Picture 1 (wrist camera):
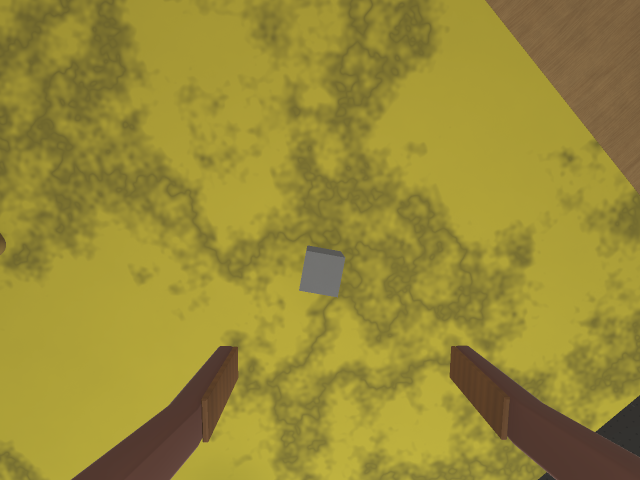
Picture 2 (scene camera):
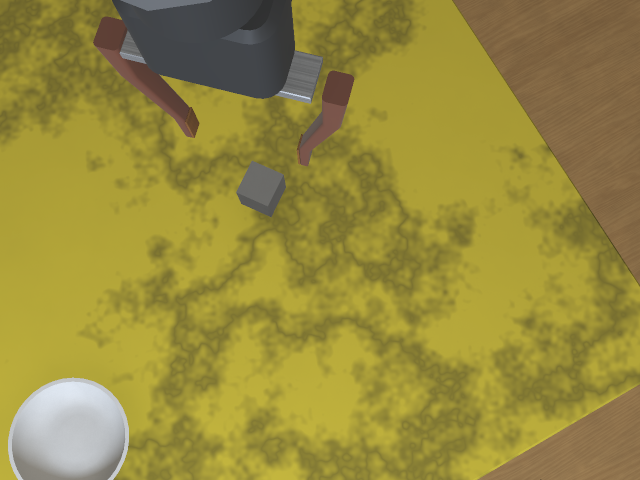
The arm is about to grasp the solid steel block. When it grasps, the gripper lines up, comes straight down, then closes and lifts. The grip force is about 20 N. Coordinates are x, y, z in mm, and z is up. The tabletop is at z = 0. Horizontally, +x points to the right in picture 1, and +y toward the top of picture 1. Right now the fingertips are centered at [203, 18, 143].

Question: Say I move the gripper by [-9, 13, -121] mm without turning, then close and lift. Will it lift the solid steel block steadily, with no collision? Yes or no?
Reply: Yes
